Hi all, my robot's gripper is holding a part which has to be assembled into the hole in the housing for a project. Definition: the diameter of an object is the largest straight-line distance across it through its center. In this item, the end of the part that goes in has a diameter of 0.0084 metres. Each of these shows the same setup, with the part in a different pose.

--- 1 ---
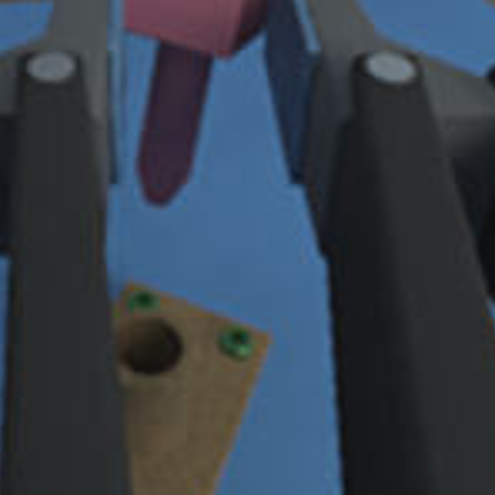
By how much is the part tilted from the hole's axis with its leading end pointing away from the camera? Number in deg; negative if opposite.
-13

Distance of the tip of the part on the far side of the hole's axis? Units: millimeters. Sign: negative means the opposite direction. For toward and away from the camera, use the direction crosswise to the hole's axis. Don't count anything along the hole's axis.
+5

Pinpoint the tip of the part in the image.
x=156, y=200

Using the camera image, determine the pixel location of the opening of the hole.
x=148, y=345

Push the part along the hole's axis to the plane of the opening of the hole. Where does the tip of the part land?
x=147, y=320

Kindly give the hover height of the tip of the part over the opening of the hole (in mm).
25

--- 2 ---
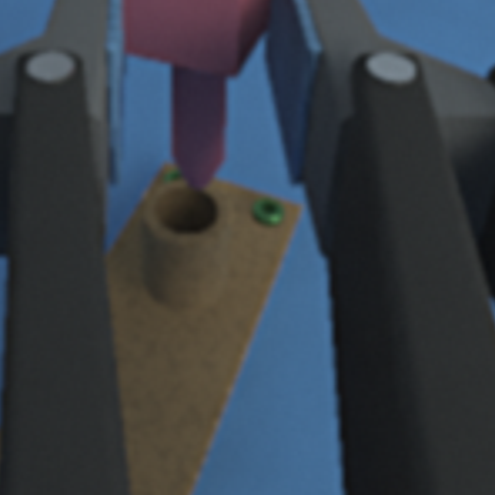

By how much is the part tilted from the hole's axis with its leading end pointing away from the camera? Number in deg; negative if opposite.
-3

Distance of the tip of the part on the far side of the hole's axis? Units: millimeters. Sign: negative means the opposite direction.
-4

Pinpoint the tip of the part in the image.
x=198, y=180

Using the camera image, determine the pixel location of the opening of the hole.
x=186, y=209

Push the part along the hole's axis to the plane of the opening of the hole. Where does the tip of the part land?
x=195, y=228

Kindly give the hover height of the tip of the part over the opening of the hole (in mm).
11

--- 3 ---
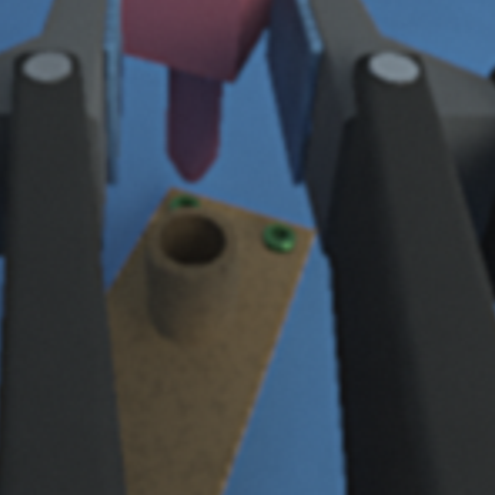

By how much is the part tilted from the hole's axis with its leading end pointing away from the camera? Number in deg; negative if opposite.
+1

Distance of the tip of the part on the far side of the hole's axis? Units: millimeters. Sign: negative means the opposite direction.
+5

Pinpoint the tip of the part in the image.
x=191, y=174

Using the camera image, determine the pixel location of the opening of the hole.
x=192, y=239

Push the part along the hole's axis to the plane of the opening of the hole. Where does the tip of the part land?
x=191, y=217

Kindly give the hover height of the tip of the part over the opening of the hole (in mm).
9

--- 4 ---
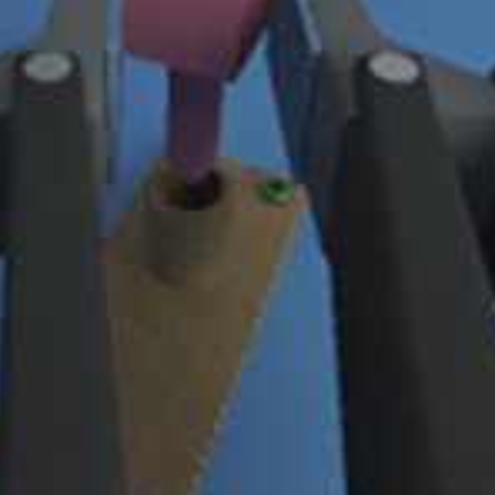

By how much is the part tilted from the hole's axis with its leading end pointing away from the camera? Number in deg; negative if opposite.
0

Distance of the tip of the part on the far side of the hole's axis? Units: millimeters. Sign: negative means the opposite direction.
0

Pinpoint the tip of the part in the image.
x=191, y=174

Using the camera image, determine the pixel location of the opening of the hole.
x=191, y=185

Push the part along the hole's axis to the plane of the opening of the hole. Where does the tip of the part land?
x=191, y=185

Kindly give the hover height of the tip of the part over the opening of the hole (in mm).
2
